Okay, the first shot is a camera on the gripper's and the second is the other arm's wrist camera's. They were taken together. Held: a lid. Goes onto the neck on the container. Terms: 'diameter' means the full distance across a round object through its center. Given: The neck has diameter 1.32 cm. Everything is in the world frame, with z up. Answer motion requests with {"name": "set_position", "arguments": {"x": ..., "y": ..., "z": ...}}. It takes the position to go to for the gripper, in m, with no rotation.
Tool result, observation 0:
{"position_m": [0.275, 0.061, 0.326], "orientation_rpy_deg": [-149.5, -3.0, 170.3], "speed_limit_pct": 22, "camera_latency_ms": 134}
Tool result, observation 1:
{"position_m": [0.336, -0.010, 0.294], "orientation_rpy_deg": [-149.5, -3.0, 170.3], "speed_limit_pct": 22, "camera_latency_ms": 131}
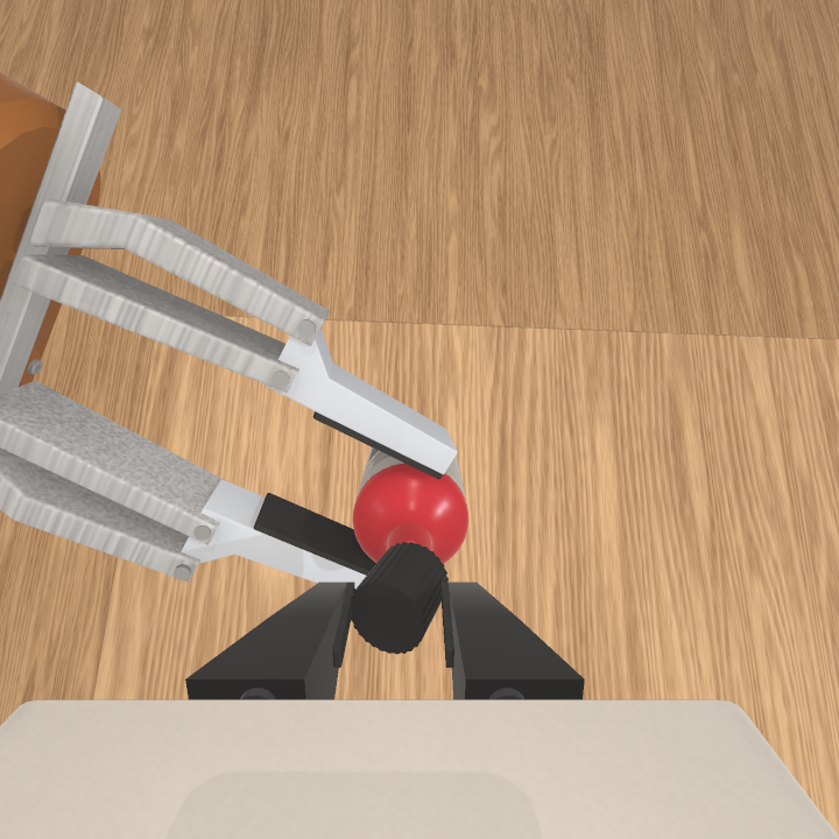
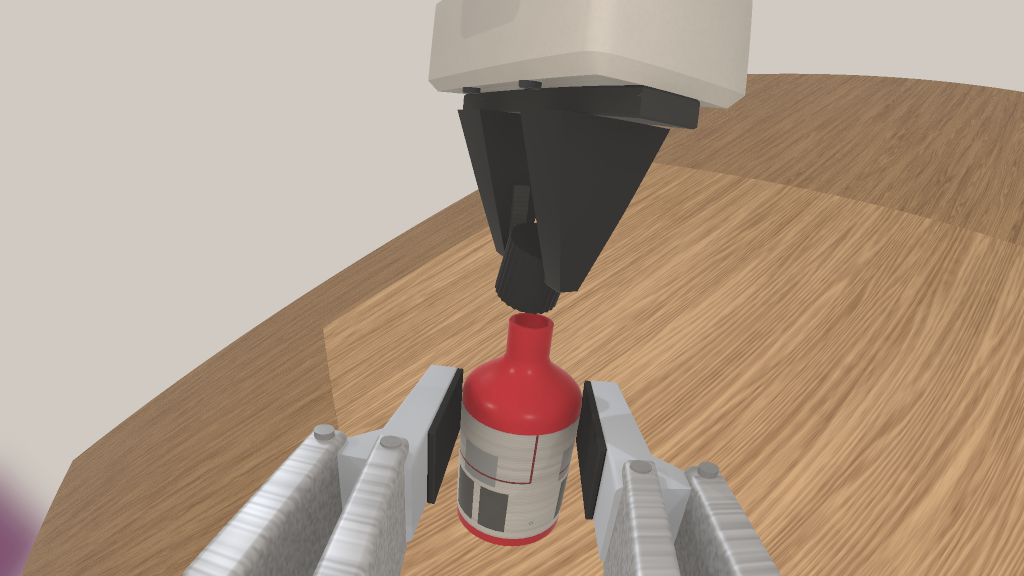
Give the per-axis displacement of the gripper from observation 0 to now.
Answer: [0.061, -0.071, -0.032]

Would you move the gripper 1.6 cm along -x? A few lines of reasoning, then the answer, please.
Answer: Now at [0.336, -0.010, 0.294]
Move by [-0.016, 0.000, 0.000]
x: 0.336 - 0.016 = 0.320
y: -0.010 + 0.000 = -0.010
z: 0.294 + 0.000 = 0.294
Answer: {"name": "set_position", "arguments": {"x": 0.320, "y": -0.010, "z": 0.294}}
